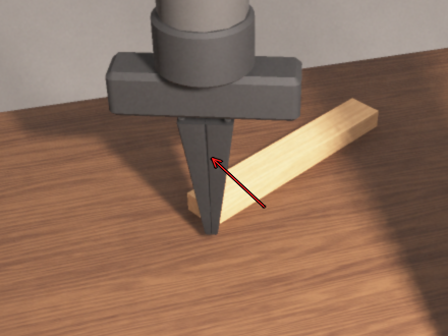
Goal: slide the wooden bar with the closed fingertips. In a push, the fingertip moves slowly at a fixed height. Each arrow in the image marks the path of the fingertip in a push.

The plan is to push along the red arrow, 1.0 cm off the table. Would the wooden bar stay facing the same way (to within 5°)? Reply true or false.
false
